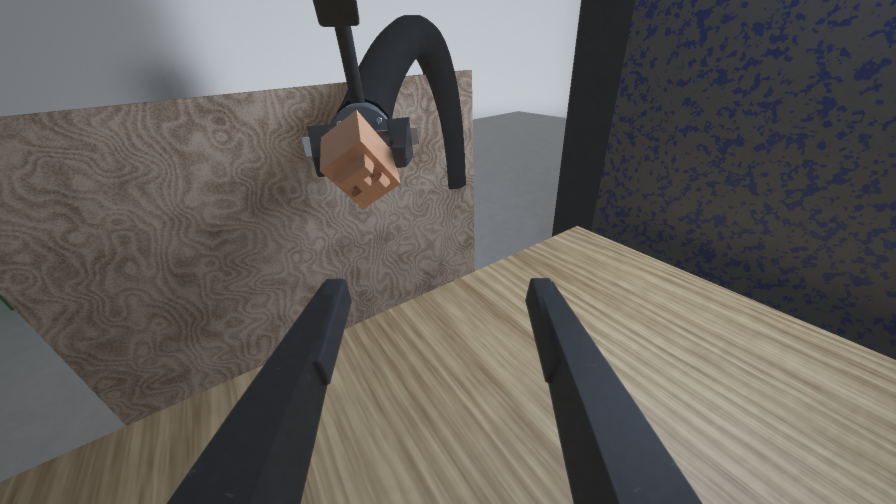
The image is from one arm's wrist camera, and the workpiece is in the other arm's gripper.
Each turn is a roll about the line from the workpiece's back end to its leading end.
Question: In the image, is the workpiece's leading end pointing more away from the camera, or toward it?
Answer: Toward
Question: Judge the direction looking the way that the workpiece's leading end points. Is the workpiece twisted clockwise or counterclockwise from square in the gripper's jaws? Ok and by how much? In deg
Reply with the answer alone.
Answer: 31° clockwise
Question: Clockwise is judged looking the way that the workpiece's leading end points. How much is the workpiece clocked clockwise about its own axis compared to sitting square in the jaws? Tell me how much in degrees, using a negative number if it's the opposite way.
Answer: 31
